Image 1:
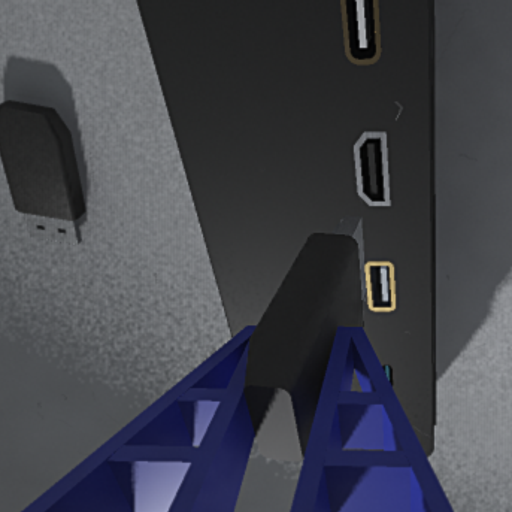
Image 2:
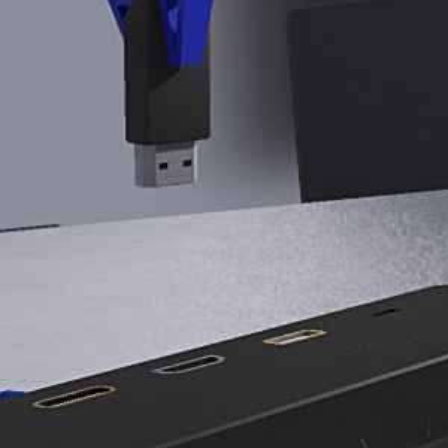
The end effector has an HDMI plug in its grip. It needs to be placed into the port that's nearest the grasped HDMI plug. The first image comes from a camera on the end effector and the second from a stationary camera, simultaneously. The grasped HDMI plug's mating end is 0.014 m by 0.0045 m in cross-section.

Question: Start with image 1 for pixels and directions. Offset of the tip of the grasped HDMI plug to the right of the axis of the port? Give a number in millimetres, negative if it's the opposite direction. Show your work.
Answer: Tip at [351, 253], port at [372, 170]
Gap along the axis ≈ 38.7 mm
Pushed straight in, it lands at [371, 164]
Its miss has a component of 2.1 px to the left
Scale that way ≈ 4.63 px/mm
Offset = 2.1 / 4.63 = 0.5 mm
=> -0.5
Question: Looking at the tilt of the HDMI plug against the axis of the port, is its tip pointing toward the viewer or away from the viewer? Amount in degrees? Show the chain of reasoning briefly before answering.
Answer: Tip at [351, 253]
30 mm back along its center line: [297, 373]
If it were straight, that would be at [324, 371]
The difference has a component of 8.5 px away from the viewer
At about 5.78 px/mm, that's 8.5 / 5.78 = 1.5 mm
Its back end leans asin(1.5 / 30) = 3° that way, so its tip points toward the viewer
=> toward, 3 degrees
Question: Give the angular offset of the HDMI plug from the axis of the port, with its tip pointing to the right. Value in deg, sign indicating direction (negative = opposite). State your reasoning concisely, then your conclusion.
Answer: Tip at [351, 253]
30 mm back along its center line: [297, 373]
If it were straight, that would be at [324, 371]
The difference has a component of 26.3 px to the left
At about 7.93 px/mm, that's 26.3 / 7.93 = 3.3 mm
Its back end leans asin(3.3 / 30) = 6° that way, so its tip points to the right
=> 6
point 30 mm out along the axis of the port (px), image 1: [357, 235]
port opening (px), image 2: [191, 364]
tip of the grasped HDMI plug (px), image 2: [169, 184]
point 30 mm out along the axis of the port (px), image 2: [177, 224]
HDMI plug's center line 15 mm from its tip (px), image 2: [168, 111]
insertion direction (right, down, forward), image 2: [0.10, 0.99, 0.12]
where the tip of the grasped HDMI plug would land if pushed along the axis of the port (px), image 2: [187, 366]
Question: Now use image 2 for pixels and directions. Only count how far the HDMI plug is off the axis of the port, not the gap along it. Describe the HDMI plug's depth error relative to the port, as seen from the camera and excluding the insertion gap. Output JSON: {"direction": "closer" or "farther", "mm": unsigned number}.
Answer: {"direction": "closer", "mm": 0.9}
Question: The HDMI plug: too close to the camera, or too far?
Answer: Too close
